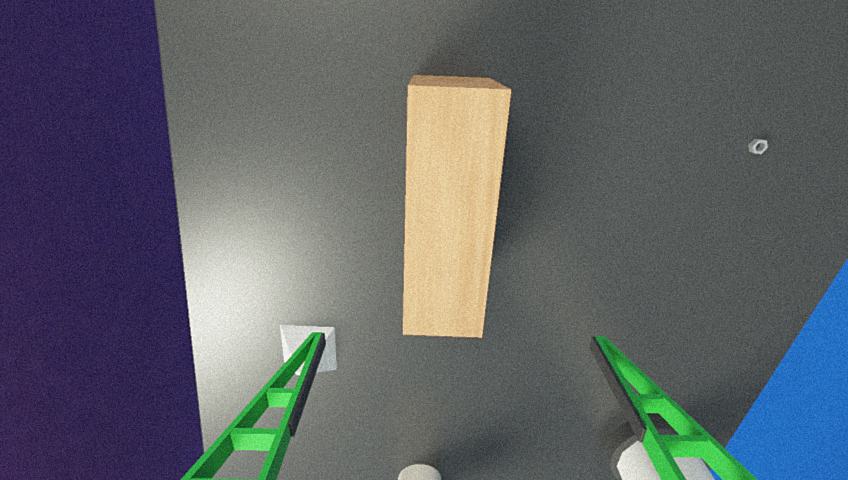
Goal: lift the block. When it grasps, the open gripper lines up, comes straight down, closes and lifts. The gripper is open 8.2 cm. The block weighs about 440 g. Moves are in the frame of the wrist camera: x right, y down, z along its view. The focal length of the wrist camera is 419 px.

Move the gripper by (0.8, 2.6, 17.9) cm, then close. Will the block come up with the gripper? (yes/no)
no

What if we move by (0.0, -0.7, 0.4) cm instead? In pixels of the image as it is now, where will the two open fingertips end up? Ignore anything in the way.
(328, 314) and (585, 317)

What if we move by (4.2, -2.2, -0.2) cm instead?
(462, 266) and (732, 270)
